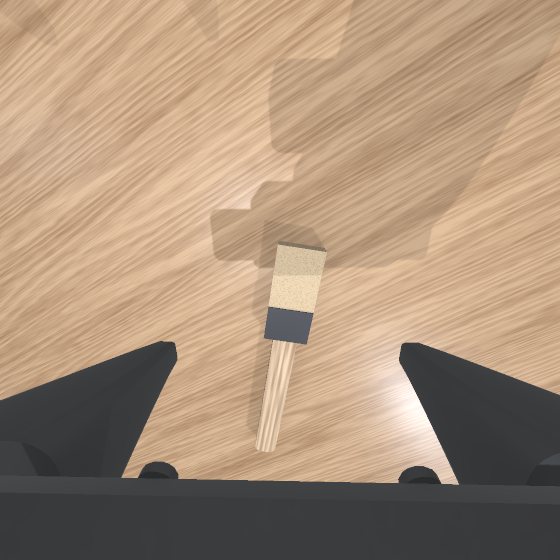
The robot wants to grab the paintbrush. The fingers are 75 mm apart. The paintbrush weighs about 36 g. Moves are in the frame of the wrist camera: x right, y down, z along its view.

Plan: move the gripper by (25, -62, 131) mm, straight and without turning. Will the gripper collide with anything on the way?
Yes.
